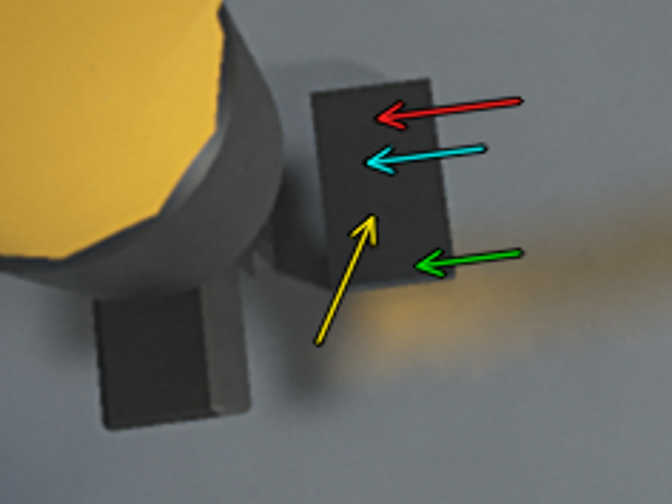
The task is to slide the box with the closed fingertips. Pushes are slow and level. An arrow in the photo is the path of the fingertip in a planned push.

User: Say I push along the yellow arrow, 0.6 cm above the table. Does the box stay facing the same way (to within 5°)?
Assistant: Yes.
